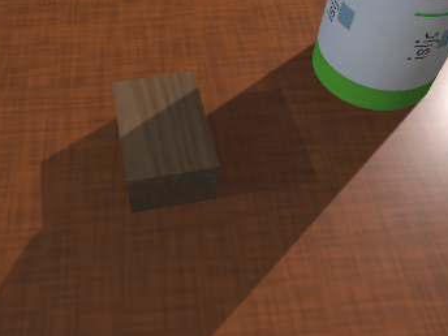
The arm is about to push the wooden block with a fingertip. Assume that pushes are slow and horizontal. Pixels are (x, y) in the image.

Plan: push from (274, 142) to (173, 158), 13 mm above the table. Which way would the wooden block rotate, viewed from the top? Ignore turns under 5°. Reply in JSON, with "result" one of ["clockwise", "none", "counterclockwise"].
{"result": "clockwise"}
